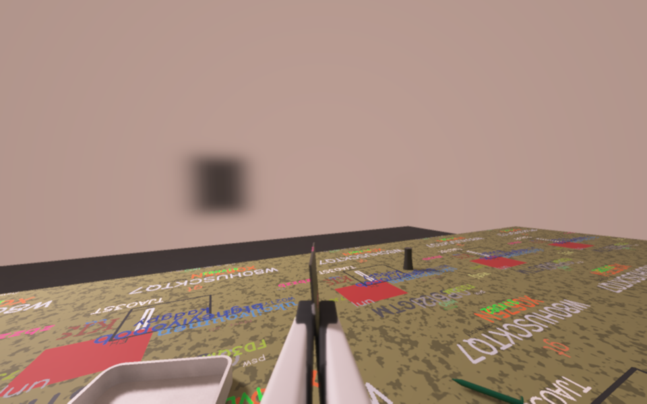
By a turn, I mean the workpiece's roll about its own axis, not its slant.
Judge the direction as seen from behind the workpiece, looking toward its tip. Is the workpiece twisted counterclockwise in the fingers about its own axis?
yes
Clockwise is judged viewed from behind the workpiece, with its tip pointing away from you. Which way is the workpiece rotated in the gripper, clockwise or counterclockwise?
counterclockwise
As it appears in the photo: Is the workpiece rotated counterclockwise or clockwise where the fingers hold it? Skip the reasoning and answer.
counterclockwise
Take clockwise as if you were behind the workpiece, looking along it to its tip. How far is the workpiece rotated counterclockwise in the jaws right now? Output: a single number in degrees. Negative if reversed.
5
